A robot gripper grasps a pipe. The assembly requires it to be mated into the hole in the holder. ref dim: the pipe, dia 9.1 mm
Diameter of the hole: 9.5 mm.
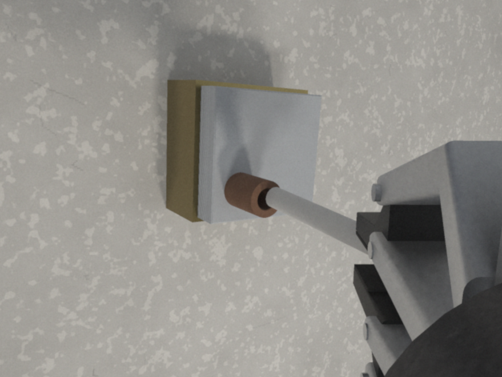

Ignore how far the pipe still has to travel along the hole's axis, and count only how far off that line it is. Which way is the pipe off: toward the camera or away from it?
Away from the camera, 2 mm.
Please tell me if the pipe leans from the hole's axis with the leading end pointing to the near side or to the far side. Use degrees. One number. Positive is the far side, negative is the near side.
-2
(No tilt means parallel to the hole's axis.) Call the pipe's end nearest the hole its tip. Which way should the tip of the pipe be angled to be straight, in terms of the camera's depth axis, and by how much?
Away from the camera, 2°
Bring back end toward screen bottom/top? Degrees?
Toward screen top, 4°
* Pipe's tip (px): (274, 197)
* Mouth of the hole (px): (266, 199)
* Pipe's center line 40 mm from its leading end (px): (338, 226)
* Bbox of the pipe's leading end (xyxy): [265, 187, 282, 207]
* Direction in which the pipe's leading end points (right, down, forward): [-0.59, -0.29, 0.75]
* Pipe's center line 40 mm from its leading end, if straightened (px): (338, 218)
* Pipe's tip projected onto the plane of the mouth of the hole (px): (271, 196)
